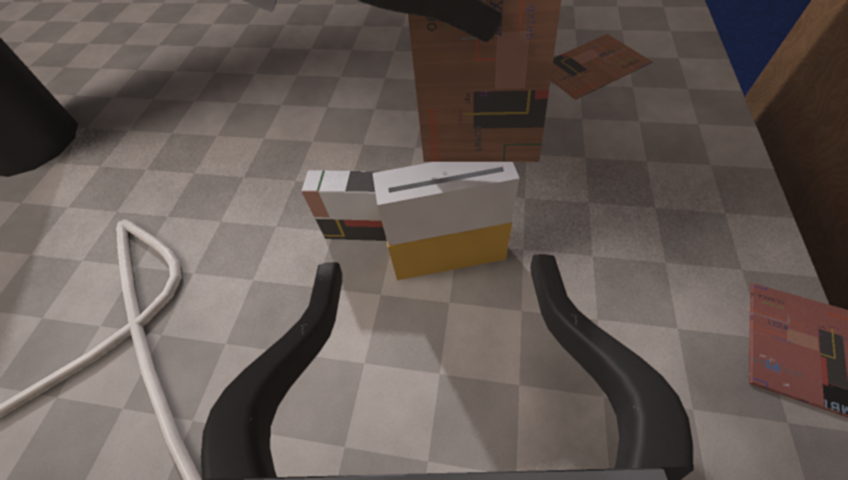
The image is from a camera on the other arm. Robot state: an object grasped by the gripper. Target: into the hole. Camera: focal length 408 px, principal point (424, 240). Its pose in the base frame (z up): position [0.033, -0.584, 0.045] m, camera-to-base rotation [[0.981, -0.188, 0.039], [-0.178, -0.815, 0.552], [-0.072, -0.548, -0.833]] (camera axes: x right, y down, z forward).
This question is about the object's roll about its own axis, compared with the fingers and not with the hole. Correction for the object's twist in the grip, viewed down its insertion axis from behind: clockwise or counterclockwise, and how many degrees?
Counterclockwise 16°
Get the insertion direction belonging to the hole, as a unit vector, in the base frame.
[0.00, 0.00, -1.00]
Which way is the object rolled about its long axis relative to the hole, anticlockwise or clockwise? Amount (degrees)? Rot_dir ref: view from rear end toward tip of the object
Clockwise, 16°
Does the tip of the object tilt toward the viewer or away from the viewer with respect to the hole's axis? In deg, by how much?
Toward, 11°
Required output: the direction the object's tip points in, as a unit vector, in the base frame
[-0.02, -0.19, -0.98]
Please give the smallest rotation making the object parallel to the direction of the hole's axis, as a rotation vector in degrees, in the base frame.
[11, -1, 0]
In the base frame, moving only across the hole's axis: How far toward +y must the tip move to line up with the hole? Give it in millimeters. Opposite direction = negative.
-2.2
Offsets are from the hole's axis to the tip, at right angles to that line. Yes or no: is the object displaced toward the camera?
No
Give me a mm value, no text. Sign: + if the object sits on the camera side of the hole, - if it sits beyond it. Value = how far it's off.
-6.1
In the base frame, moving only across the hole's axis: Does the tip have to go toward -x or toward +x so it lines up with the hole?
-x
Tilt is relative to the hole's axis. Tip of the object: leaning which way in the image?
Right
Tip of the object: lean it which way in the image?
Left
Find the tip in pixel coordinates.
(480, 161)
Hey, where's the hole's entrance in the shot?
(446, 179)
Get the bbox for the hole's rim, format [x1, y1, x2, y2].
[388, 166, 504, 193]
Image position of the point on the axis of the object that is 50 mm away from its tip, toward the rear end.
(481, 53)
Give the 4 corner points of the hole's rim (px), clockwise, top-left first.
(388, 187), (502, 166), (504, 171), (388, 193)
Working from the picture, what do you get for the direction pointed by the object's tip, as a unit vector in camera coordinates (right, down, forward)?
[0.09, 0.70, 0.71]
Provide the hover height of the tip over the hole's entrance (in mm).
5.7 mm
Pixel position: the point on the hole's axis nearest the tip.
(446, 171)
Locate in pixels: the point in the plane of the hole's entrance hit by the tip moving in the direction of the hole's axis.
(479, 169)
